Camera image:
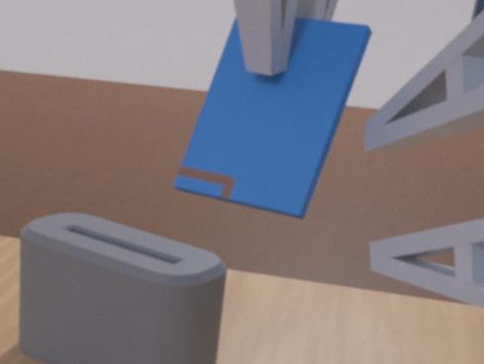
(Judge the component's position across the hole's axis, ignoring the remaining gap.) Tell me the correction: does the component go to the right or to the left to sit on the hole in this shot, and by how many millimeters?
To the left, 18.8 millimeters
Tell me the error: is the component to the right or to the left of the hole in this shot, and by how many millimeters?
To the right, 18.8 millimeters
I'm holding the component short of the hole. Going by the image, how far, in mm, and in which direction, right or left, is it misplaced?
18.8 mm, right
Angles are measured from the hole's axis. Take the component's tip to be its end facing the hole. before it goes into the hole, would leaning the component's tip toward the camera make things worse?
yes
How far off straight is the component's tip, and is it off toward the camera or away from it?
27°, toward the camera
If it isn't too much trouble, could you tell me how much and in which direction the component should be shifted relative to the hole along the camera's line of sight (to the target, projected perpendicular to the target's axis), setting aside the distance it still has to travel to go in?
9.5 mm away from the camera
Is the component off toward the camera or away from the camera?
toward the camera
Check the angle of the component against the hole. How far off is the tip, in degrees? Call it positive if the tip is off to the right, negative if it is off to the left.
-15°
